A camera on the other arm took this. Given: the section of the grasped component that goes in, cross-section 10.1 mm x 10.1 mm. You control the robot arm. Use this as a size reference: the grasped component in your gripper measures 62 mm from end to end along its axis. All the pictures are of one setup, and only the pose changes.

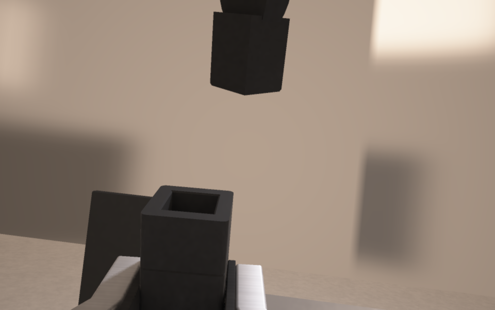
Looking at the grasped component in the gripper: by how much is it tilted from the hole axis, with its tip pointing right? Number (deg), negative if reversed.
0

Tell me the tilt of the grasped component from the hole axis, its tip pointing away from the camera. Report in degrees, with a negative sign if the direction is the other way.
7

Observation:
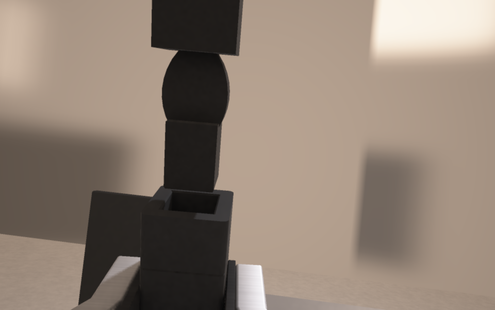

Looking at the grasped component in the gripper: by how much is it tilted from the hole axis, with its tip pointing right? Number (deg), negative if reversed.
0

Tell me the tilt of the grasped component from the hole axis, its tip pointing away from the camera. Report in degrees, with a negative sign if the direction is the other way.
0

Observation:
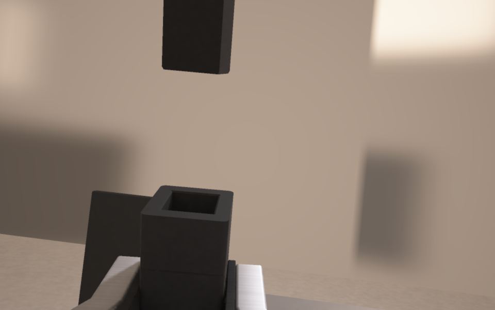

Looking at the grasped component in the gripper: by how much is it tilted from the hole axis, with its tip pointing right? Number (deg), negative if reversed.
0

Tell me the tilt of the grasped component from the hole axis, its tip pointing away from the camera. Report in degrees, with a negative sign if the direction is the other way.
0

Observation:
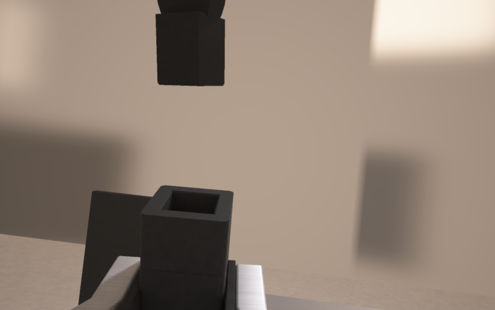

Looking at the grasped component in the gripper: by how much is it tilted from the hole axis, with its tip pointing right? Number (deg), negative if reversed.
3

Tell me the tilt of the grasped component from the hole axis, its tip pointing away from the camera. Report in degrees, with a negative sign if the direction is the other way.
-3

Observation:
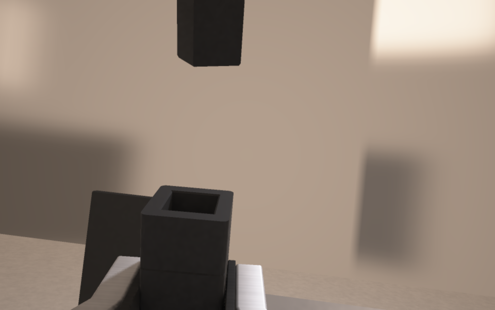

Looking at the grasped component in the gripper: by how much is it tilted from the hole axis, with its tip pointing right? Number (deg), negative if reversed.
2

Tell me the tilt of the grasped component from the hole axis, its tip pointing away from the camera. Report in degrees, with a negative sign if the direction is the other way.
10

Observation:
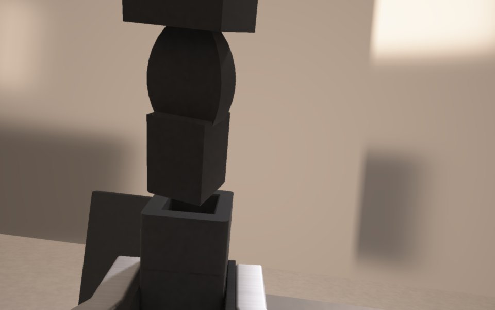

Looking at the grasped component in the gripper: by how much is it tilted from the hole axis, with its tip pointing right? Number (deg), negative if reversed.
0

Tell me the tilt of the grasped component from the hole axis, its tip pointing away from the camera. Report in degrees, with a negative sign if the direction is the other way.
6

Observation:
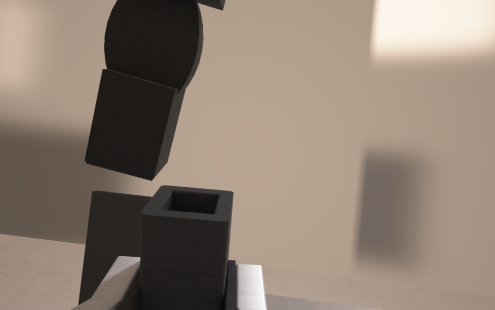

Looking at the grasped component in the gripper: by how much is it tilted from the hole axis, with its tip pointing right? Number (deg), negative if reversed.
-11
